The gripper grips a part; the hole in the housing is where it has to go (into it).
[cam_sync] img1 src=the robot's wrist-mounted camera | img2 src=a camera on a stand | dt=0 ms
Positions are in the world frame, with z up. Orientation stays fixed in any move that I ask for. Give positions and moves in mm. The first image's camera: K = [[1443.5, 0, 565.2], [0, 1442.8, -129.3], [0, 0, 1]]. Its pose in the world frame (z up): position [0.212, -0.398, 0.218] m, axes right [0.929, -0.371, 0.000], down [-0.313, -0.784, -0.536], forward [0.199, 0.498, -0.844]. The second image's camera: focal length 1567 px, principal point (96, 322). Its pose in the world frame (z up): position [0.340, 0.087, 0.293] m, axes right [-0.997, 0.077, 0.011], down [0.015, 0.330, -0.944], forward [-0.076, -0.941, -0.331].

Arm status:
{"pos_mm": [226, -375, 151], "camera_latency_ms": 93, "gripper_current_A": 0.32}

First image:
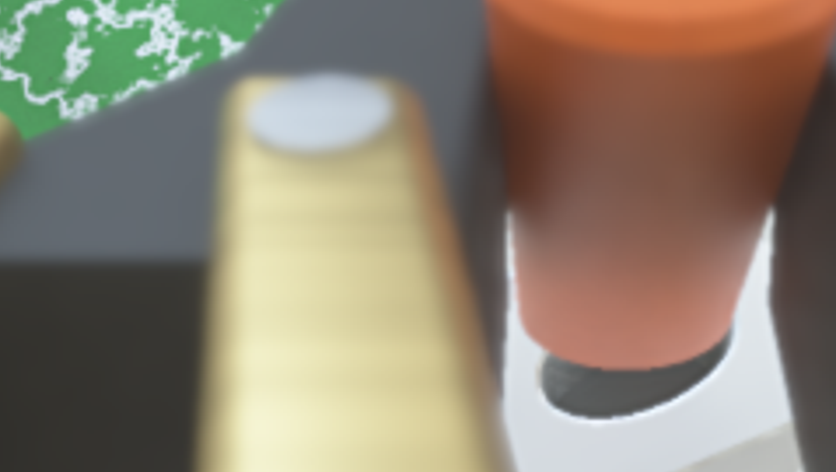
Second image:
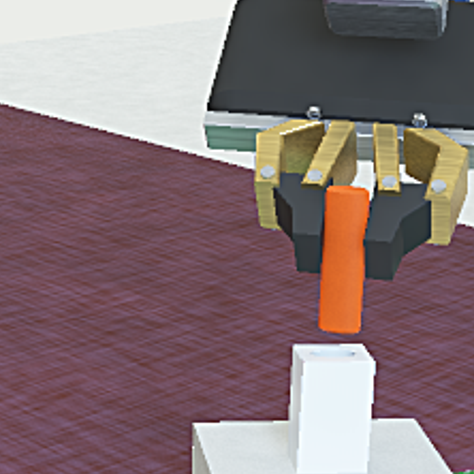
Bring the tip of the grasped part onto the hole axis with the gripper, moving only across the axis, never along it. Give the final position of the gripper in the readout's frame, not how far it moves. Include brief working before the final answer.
Now at [226, -375, 151]
Move by [1, -1, 0]
x: 226 + 1 = 227
y: -375 - 1 = -376
z: 151 + 0 = 151
Answer: [227, -376, 151]

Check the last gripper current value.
0.32 A
